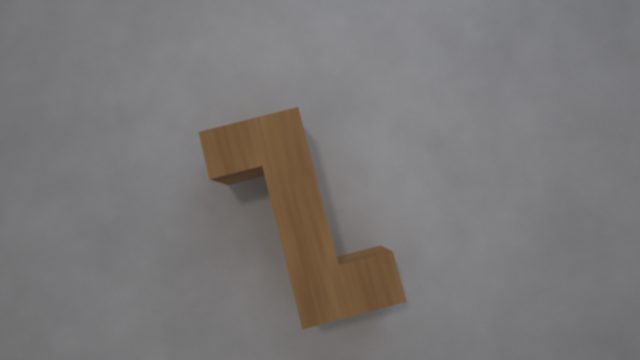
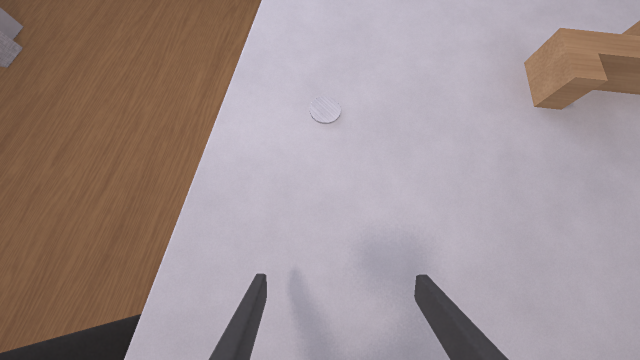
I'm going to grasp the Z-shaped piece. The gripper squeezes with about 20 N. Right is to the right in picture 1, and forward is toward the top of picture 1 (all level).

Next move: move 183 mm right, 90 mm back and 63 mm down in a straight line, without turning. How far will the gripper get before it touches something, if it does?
About 123 mm
